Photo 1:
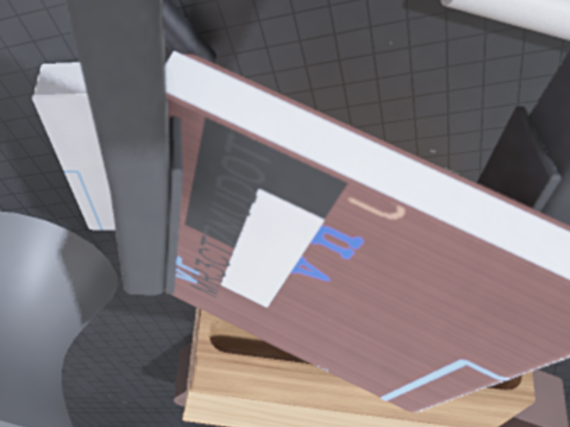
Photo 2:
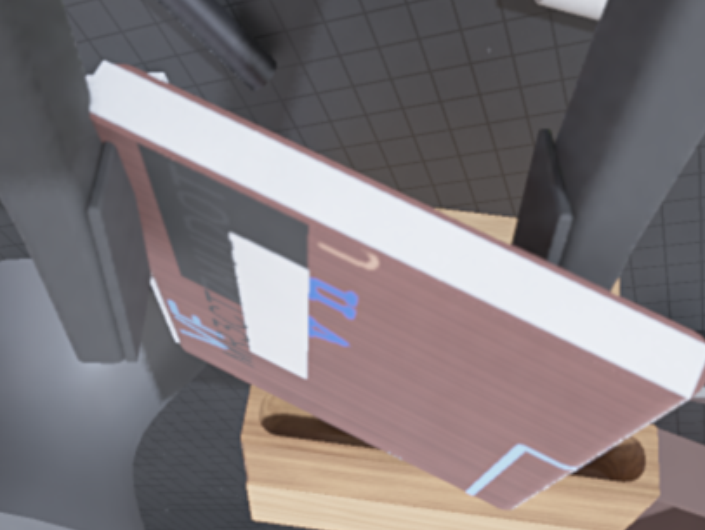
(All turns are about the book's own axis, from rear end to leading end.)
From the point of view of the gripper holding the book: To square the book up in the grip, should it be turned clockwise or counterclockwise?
Counterclockwise

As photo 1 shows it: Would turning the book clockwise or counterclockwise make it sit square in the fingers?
Counterclockwise

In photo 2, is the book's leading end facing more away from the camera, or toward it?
Away

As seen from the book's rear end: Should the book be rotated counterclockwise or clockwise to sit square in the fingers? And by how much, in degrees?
27° counterclockwise

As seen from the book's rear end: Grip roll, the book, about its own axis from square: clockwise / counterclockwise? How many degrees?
27° clockwise
